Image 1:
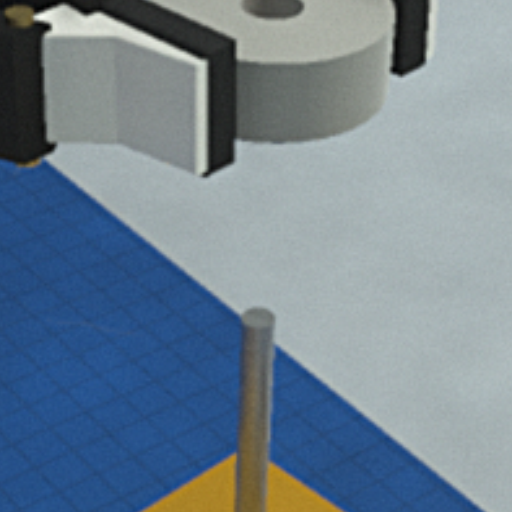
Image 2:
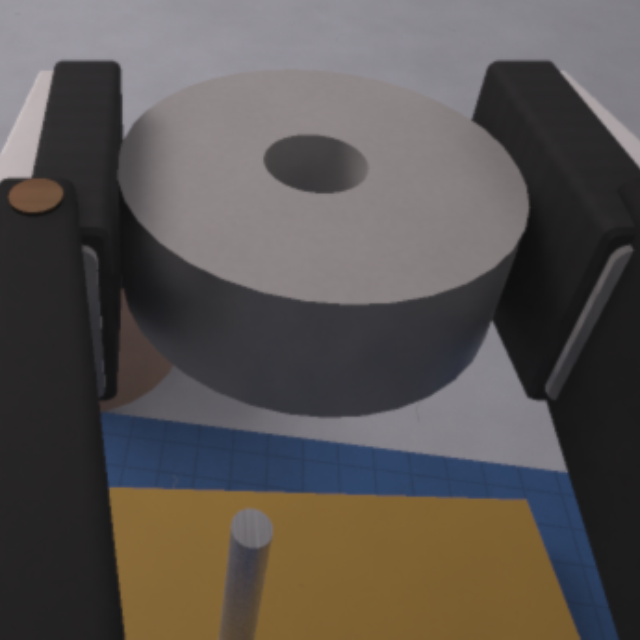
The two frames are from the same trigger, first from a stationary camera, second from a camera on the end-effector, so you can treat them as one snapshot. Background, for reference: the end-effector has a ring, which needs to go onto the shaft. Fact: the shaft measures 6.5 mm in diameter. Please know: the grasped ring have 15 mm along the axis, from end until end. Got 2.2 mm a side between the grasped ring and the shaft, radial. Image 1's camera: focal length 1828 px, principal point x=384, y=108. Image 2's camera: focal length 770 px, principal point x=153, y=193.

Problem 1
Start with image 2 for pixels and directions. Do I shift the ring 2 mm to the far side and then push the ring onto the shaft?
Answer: No. That move goes the wrong way. Shift the ring 2 mm to the near side. Then push it straight on.
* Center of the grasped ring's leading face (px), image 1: x=268, y=82
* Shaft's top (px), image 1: x=258, y=317
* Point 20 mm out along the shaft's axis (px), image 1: x=261, y=230
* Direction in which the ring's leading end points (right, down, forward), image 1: [-0.07, 0.87, 0.50]
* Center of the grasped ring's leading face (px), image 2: x=299, y=270
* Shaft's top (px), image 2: x=252, y=528
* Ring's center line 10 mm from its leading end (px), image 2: x=309, y=202
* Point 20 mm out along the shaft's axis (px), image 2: x=262, y=451
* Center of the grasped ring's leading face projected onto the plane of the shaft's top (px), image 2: x=261, y=517
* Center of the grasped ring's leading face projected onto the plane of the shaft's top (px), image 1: x=258, y=325
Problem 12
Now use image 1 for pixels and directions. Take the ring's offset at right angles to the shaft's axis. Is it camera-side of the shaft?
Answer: Yes.
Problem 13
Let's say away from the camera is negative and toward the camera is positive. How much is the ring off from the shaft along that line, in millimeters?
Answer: +2 mm
